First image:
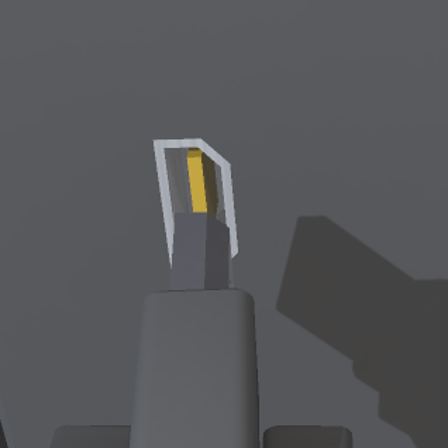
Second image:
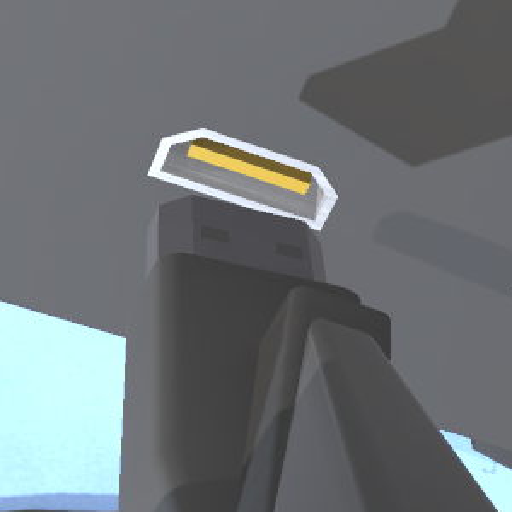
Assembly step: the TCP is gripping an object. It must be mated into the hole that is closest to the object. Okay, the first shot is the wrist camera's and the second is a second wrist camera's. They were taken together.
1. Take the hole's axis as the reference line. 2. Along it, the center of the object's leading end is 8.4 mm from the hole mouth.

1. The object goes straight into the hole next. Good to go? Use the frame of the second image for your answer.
Not yet. Swing the object's rear end 10 degrees left, pivoting on its tip. Roll it 2 degrees counterclockwise, as seen from its rear end. Move the object 2 mm farther from the camera. Then push it straight in.

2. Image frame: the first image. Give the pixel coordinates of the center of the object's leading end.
(207, 264)

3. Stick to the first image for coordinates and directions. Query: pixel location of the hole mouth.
(198, 210)

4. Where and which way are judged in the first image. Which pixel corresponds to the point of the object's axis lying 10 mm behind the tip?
(203, 357)

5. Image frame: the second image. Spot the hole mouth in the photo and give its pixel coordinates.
(248, 175)

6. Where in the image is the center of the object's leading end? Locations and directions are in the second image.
(239, 226)

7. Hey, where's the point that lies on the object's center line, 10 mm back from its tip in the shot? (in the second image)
(246, 317)

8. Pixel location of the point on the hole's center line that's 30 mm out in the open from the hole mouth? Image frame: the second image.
(193, 466)

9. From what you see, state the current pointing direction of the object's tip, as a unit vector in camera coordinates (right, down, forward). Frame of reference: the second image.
[-0.17, -0.53, 0.83]

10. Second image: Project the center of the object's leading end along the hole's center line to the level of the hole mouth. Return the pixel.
(251, 161)

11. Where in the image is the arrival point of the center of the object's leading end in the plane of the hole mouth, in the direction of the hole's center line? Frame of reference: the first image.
(215, 207)

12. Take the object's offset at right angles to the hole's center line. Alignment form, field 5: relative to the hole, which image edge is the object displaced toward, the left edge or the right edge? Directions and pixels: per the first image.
Right edge

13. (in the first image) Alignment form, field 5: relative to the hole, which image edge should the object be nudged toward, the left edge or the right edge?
Left edge

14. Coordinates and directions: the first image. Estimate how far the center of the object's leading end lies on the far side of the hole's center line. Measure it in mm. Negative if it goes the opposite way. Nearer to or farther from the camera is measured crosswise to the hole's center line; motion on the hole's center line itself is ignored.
-1

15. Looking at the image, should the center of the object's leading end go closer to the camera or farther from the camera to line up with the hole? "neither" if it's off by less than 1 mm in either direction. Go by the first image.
neither
